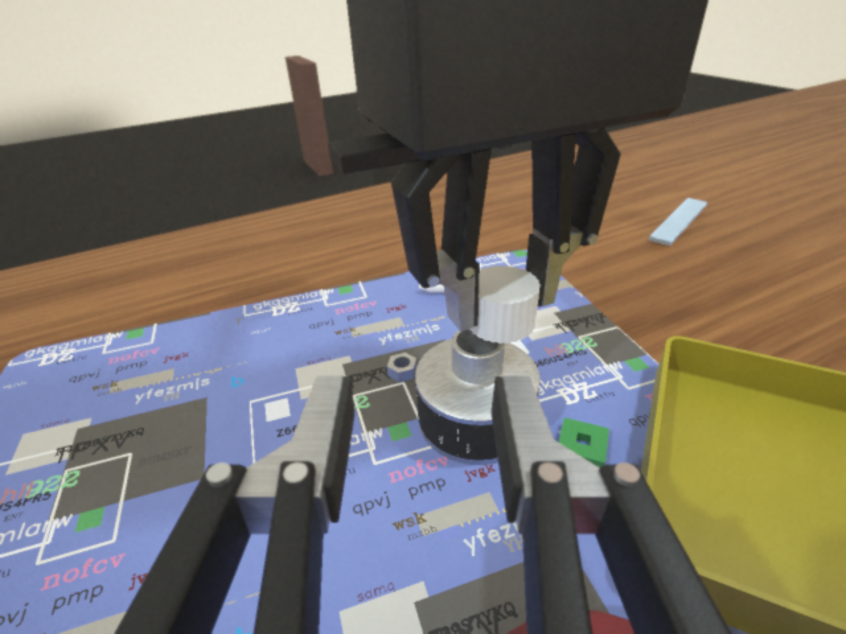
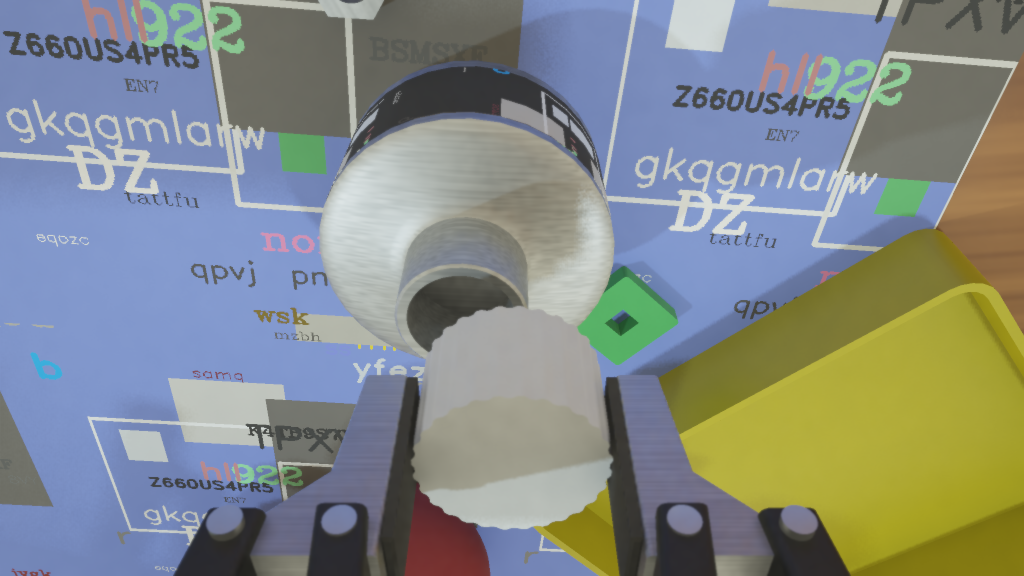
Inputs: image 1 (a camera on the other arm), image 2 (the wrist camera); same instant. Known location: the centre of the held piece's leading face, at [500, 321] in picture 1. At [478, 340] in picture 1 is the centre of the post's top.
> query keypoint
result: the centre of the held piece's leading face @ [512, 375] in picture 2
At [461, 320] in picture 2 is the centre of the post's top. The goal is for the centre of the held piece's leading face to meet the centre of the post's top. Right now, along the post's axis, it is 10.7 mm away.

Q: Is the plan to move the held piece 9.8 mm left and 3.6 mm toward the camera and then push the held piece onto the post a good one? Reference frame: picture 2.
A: Yes. It's already straight, so go ahead.
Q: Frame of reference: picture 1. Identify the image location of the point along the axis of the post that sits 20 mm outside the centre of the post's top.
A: [479, 306]
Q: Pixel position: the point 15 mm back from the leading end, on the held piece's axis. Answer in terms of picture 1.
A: [502, 295]
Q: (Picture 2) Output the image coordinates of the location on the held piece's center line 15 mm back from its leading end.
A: [512, 437]
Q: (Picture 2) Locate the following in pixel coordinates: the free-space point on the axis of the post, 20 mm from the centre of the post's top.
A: [455, 395]
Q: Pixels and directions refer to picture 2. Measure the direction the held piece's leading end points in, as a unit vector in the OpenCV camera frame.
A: [0.00, -0.59, 0.81]
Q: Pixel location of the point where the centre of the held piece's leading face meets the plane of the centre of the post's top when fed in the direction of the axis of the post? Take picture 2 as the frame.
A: [512, 337]
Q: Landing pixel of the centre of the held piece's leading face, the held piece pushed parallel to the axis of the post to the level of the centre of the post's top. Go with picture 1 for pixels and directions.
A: [499, 339]
